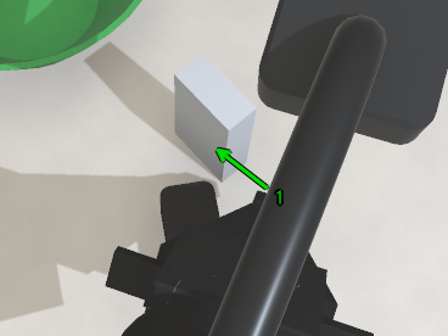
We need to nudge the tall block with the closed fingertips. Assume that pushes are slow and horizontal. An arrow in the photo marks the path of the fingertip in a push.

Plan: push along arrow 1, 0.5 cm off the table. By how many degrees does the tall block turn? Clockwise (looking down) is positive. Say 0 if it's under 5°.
0
